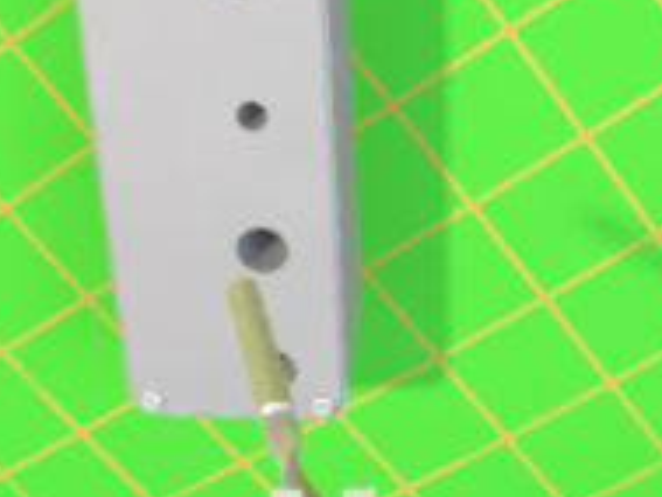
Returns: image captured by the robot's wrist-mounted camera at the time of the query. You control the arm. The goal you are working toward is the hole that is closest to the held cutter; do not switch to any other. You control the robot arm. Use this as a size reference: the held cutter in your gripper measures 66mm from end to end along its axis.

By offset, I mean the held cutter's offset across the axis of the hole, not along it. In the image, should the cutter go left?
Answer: Yes

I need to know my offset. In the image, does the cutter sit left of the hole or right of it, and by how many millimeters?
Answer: Right of it, 6.9 mm

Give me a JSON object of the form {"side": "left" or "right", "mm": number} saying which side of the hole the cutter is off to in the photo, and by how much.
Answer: {"side": "right", "mm": 6.9}

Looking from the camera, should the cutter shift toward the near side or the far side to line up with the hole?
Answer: Far side

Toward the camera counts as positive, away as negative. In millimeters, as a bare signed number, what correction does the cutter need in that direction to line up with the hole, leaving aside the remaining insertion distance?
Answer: -4.8

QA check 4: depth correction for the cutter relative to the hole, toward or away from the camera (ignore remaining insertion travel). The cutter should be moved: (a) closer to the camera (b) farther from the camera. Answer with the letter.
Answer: b

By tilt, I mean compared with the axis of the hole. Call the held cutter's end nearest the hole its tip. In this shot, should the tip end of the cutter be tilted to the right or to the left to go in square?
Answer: It should be tilted to the right.

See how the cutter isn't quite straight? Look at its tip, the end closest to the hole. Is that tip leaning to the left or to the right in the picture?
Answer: Left
